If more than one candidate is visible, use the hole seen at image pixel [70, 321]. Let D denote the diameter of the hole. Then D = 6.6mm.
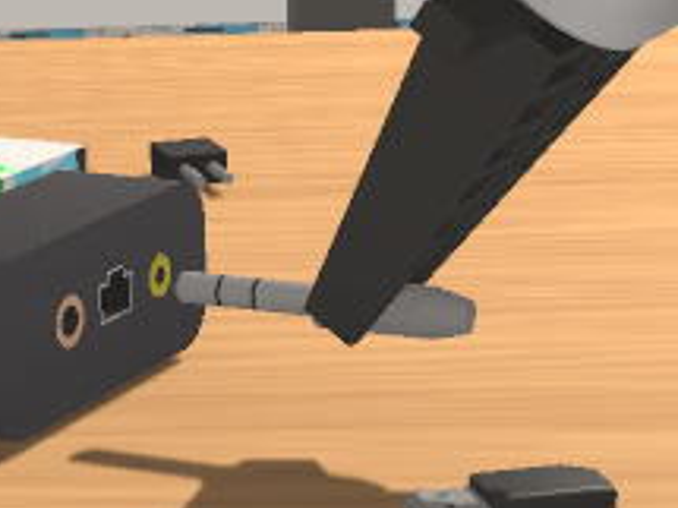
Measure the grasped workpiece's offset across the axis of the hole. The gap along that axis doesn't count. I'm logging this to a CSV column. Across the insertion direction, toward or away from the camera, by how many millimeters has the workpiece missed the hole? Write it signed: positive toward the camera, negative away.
-9.5
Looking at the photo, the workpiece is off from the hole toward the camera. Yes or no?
No
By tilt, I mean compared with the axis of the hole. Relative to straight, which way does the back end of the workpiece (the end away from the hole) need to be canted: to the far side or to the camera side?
Camera side
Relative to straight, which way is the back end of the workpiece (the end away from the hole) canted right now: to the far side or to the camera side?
Far side
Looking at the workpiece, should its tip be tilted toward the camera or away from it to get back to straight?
away
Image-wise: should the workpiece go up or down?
Down
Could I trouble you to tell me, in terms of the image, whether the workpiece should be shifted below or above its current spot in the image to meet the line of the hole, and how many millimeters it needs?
Below, 9.8 mm
